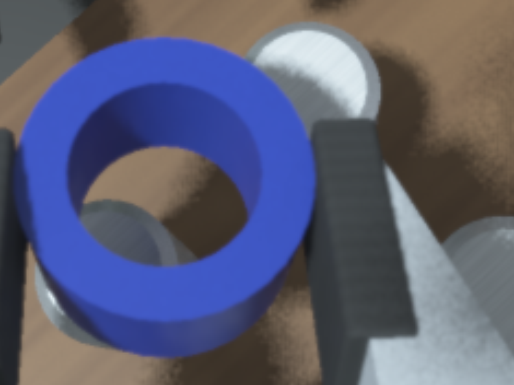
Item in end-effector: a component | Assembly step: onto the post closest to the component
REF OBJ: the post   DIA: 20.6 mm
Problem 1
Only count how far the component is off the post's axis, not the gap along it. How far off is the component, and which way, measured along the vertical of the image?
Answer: 4 mm toward the top
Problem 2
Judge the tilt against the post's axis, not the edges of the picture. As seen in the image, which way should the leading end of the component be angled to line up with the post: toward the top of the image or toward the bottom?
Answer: top
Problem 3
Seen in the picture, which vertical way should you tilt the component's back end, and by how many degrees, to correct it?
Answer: Down, 9.1°
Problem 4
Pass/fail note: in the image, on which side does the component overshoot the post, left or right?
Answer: Right
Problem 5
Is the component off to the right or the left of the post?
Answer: It's off to the right.
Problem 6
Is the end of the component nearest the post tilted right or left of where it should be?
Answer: left
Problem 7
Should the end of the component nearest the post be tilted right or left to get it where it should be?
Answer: right
